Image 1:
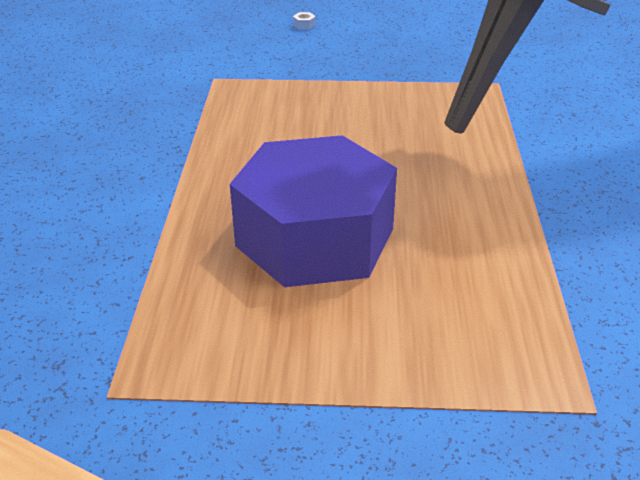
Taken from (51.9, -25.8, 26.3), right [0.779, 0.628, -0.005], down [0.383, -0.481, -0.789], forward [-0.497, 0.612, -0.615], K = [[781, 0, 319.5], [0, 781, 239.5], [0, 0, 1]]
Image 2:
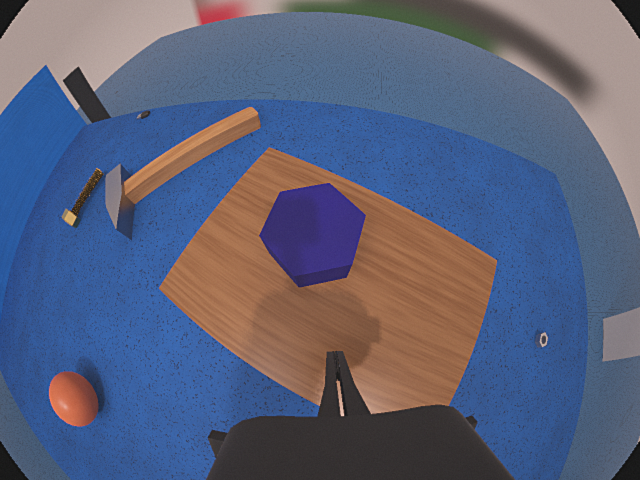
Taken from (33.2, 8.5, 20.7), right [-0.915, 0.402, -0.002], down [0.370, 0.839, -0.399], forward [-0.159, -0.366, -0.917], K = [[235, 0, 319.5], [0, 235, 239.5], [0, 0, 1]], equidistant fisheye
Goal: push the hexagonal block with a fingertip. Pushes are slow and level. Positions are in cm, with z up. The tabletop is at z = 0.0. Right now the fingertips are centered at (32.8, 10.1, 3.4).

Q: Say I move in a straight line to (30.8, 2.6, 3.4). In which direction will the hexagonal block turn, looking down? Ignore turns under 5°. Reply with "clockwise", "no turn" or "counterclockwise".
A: no turn

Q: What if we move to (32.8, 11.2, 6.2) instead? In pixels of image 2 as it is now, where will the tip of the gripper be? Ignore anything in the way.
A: (345, 374)

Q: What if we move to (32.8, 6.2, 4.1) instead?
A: (312, 304)

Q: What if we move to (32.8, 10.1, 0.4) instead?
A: (332, 351)

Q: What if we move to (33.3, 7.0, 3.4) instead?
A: (310, 318)

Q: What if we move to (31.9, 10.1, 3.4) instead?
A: (345, 349)
